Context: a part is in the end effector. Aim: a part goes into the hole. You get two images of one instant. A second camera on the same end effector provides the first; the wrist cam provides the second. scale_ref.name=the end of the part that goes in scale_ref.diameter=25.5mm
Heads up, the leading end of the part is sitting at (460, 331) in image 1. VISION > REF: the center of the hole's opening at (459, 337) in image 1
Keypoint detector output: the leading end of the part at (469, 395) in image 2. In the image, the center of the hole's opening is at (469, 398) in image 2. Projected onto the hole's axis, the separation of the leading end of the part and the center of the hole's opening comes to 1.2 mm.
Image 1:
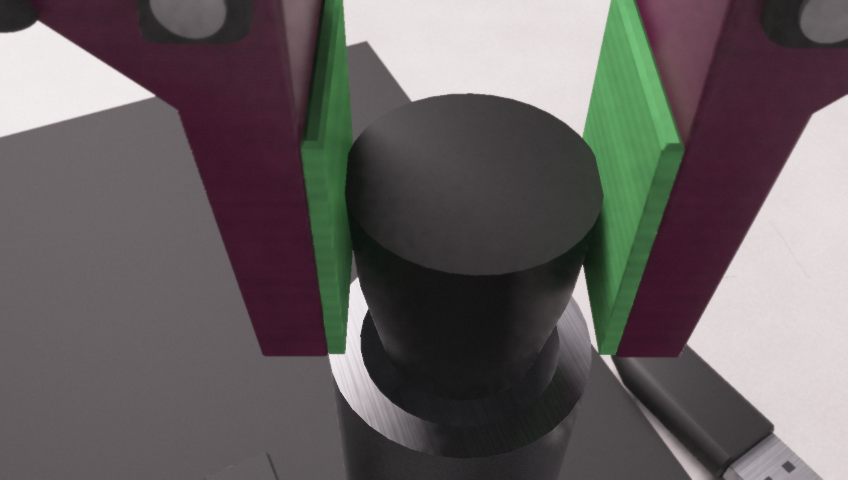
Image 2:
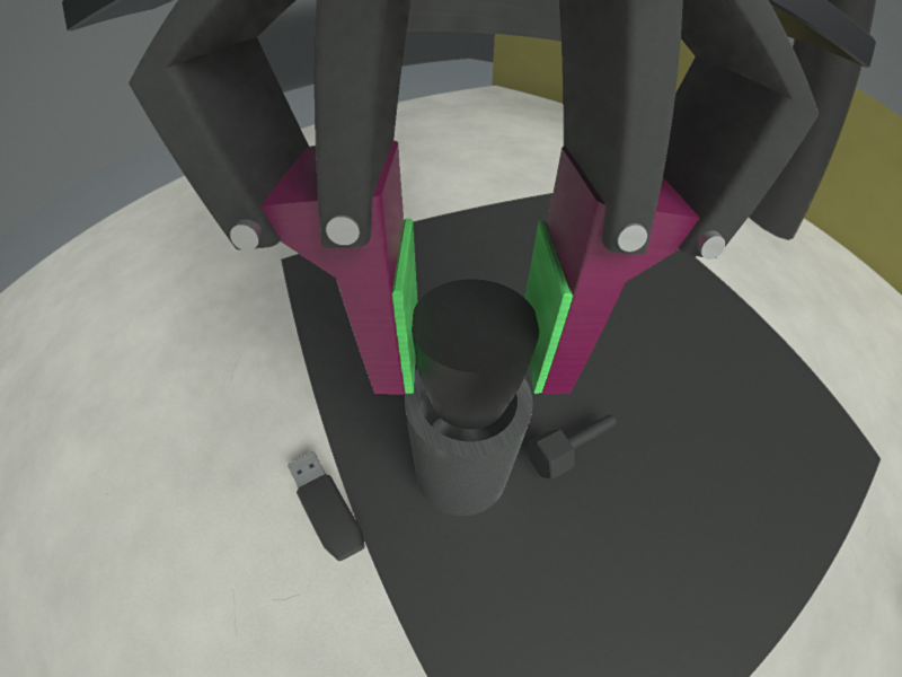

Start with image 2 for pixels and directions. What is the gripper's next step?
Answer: It's lined up and straight, so guide it straight in.
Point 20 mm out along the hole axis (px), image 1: (468, 234)
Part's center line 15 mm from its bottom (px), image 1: (466, 256)
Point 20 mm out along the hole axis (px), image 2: (473, 349)
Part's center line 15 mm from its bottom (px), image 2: (472, 359)
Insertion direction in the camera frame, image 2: [-0.01, 0.67, 0.75]
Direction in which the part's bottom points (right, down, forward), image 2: [-0.01, 0.67, 0.75]
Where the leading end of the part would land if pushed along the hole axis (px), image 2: (468, 398)
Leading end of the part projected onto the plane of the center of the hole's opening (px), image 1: (460, 337)
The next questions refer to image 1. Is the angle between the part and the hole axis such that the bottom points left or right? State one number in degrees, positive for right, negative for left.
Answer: 0
